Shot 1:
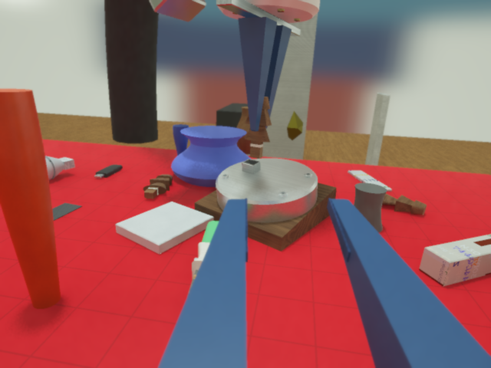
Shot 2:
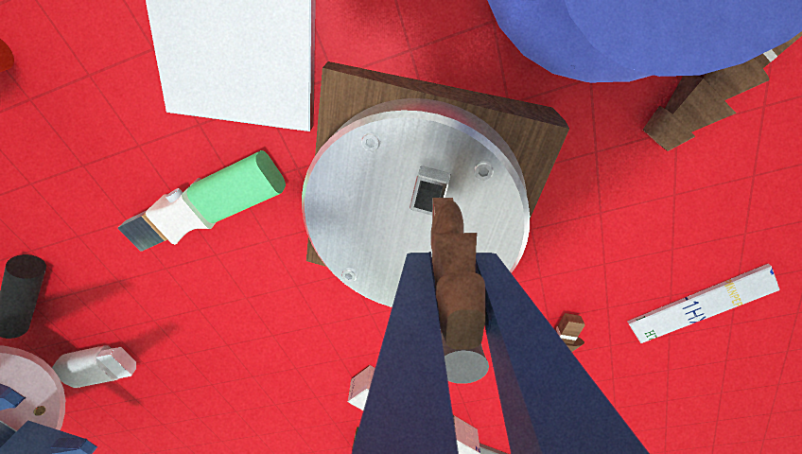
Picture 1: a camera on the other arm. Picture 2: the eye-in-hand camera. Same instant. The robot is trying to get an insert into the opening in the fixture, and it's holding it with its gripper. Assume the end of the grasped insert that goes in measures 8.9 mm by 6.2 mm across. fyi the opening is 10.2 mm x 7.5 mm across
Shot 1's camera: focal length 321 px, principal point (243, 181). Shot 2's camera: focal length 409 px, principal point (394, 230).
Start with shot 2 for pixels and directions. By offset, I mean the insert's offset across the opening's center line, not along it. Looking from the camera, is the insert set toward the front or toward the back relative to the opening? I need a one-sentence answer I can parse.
It is set toward the back.
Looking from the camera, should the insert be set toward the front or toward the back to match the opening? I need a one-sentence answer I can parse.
It should be set toward the front.
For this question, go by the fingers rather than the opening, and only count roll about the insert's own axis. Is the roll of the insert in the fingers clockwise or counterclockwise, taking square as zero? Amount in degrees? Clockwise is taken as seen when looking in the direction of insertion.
Counterclockwise, 1°
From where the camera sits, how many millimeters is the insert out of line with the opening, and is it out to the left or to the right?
5.3 mm, to the right
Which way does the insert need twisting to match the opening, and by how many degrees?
Clockwise, 12°
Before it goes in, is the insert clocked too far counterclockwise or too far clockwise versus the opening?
counterclockwise
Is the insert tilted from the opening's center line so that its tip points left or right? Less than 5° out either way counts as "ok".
Left
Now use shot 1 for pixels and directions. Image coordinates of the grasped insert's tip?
(255, 157)
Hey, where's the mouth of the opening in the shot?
(250, 162)
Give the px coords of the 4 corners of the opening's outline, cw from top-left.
(243, 162), (248, 159), (258, 161), (252, 164)
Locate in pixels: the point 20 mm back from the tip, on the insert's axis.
(257, 134)
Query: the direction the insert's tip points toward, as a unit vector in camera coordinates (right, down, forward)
[-0.06, 0.95, 0.30]
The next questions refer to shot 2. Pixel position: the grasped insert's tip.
(442, 209)
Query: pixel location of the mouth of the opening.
(428, 196)
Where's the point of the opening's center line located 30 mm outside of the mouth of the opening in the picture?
(413, 248)
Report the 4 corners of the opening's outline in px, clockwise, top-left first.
(420, 180), (443, 186), (435, 213), (413, 207)
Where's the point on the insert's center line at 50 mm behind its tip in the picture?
(464, 326)
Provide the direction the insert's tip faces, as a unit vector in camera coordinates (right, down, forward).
[0.00, -0.55, 0.83]
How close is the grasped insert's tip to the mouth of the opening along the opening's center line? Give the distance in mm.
2.7 mm
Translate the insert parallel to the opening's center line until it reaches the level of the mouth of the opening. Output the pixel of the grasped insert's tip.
(442, 205)
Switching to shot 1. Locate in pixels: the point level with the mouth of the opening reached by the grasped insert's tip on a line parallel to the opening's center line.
(256, 160)
